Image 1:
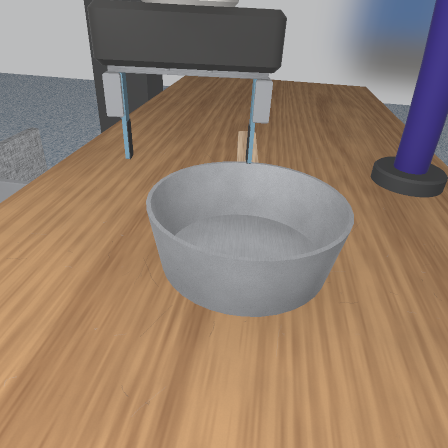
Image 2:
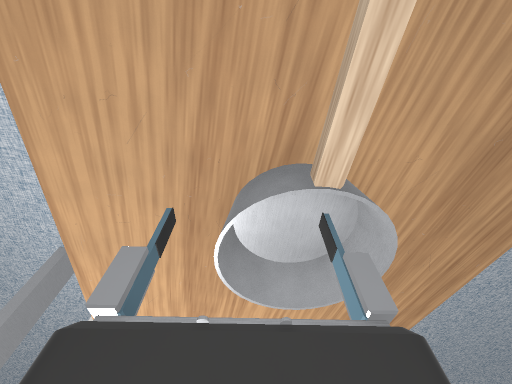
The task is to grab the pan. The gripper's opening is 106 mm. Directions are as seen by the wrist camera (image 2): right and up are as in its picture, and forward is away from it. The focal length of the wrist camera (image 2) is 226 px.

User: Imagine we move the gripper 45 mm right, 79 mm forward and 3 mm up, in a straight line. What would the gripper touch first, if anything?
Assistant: The pan

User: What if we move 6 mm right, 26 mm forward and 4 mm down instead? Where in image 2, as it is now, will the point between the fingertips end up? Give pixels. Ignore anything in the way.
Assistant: (256, 218)

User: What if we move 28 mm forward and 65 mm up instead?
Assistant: (249, 137)

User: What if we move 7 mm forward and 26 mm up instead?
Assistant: (248, 181)

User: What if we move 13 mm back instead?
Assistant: (247, 219)

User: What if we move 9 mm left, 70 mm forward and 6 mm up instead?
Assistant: (241, 203)

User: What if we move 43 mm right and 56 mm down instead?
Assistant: (307, 294)

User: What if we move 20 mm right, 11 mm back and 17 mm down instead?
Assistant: (276, 244)
